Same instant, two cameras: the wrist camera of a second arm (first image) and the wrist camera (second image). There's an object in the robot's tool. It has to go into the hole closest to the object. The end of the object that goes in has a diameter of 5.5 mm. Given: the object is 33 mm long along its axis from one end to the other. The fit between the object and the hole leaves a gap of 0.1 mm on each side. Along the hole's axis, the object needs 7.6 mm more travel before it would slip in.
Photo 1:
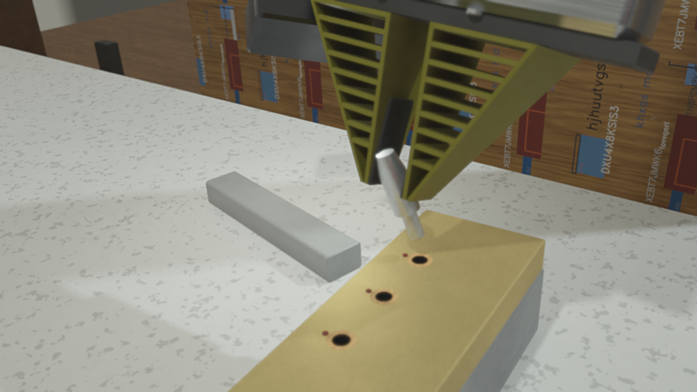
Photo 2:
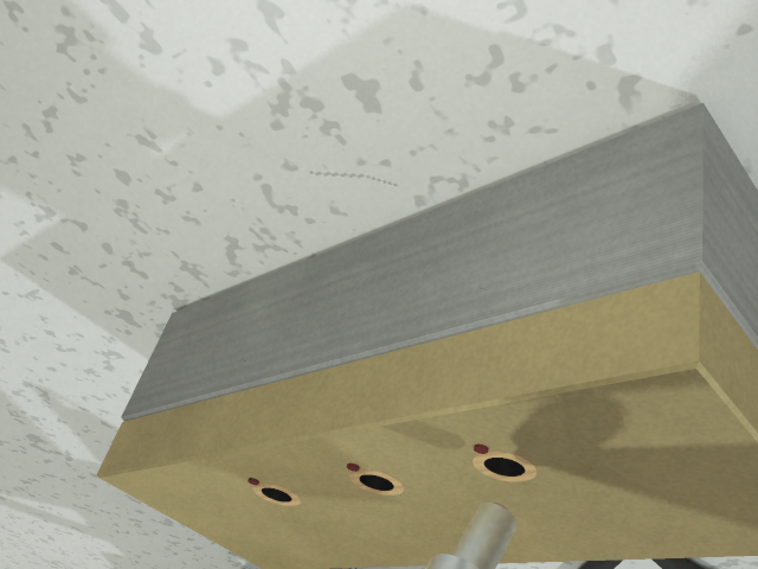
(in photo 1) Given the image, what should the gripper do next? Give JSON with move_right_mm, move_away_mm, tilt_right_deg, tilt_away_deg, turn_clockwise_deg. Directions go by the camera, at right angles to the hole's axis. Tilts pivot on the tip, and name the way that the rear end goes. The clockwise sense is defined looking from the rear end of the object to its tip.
{"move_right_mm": 0.6, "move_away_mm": -2.3, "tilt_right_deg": 19, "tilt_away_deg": -4, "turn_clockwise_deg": 0}

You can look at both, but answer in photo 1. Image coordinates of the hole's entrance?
[419, 260]

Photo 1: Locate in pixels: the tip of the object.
[418, 237]

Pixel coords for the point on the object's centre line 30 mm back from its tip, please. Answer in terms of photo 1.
[388, 161]

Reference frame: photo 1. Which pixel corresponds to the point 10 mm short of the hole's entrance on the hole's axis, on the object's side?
[419, 235]

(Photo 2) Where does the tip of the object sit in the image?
[500, 512]

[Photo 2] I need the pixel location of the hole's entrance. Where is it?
[504, 466]

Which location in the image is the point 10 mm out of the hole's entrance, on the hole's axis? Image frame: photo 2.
[493, 535]

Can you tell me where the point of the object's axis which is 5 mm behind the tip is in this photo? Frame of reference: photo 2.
[484, 542]

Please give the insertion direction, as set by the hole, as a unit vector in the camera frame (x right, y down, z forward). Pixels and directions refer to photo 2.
[0.24, -0.78, 0.58]

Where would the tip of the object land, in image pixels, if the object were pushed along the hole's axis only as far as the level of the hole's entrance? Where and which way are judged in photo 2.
[508, 460]

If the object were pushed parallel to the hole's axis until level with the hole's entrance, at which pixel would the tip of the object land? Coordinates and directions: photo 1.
[417, 256]
